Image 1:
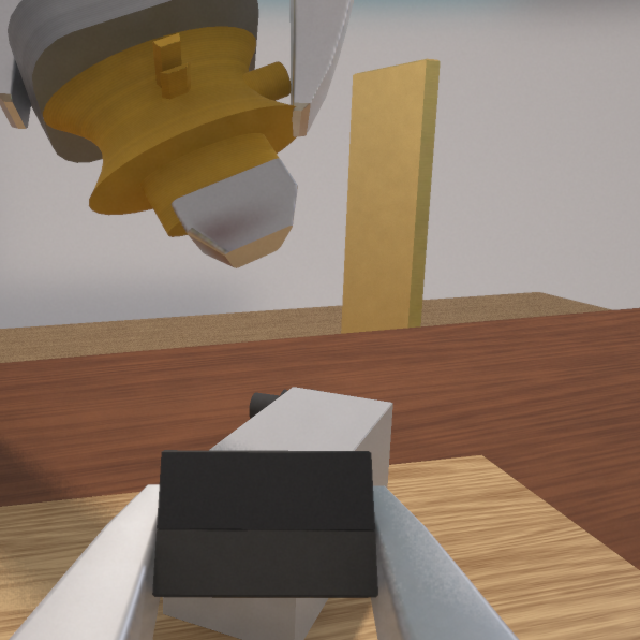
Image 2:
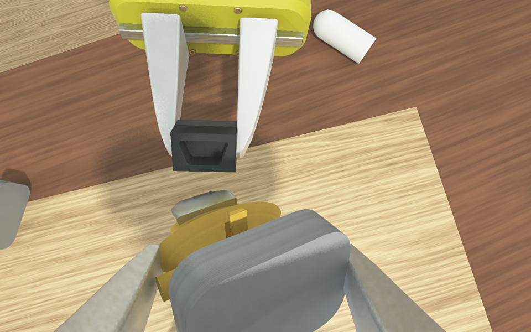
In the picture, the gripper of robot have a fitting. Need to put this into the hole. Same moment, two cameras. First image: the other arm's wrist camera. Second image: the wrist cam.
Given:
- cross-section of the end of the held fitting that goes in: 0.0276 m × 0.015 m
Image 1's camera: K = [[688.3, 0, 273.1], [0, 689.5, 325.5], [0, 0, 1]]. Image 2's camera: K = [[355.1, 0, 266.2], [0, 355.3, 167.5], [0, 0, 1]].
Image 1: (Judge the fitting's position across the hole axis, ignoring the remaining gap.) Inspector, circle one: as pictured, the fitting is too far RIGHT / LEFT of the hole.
Left
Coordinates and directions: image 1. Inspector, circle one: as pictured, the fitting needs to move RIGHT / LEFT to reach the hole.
Right
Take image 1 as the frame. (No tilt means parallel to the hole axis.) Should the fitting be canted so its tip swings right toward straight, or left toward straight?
Left
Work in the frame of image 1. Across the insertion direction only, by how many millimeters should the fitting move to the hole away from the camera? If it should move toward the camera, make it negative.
-4.4 mm
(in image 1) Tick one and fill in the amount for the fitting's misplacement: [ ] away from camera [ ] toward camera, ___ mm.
Away from camera, 4.4 mm
